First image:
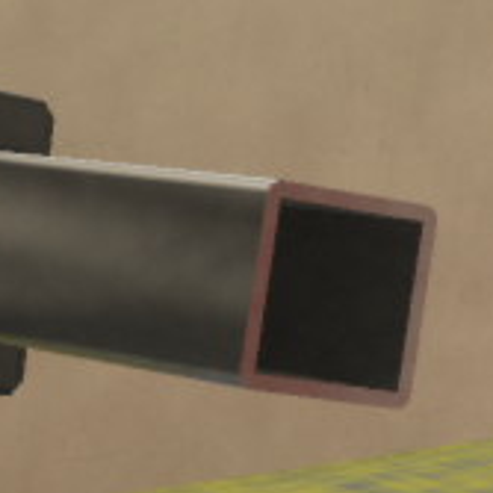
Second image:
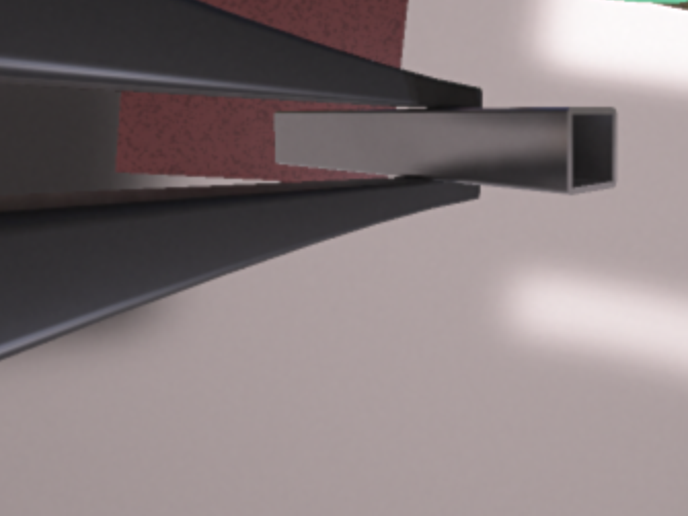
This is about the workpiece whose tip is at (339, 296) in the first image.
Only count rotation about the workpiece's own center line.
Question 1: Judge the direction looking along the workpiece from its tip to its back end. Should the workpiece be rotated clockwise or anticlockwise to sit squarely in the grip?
Anticlockwise
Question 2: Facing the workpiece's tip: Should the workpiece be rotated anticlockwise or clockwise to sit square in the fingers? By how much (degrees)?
2.1° anticlockwise
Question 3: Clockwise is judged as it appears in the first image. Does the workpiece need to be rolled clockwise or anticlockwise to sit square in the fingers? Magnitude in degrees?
2.1° anticlockwise
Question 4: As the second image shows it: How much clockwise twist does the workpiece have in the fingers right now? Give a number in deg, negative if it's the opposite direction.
-2.1
